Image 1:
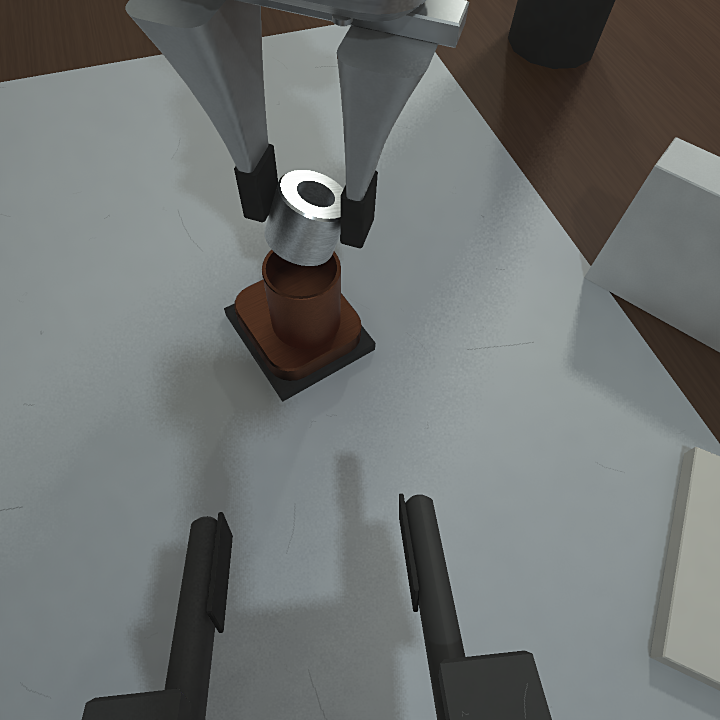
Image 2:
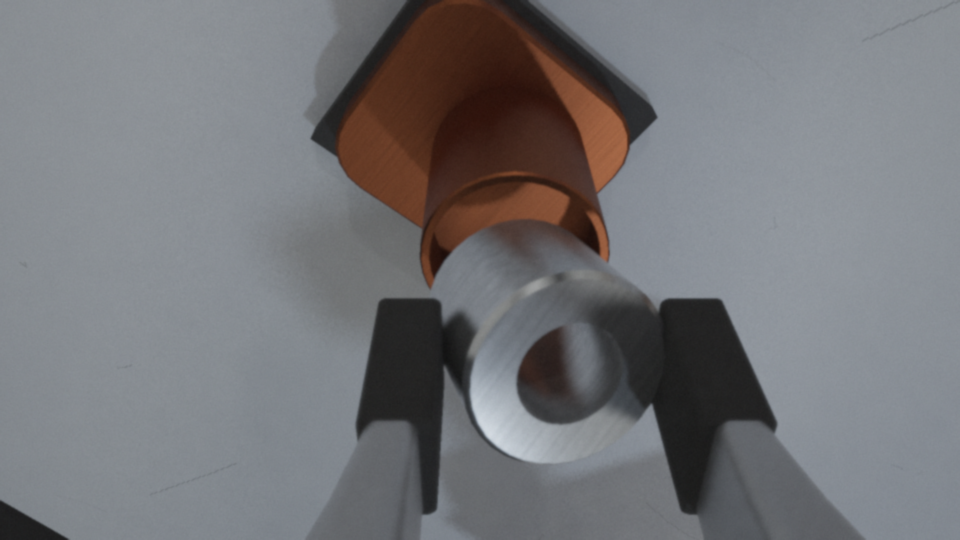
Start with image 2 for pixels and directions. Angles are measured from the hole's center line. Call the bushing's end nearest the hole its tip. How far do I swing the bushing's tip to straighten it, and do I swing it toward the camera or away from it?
12°, toward the camera
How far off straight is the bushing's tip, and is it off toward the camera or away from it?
12°, away from the camera
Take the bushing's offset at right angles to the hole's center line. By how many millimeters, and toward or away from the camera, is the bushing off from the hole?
1.4 mm toward the camera.
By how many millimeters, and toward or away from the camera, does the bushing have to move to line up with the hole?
1.4 mm away from the camera.
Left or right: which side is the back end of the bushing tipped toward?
Right
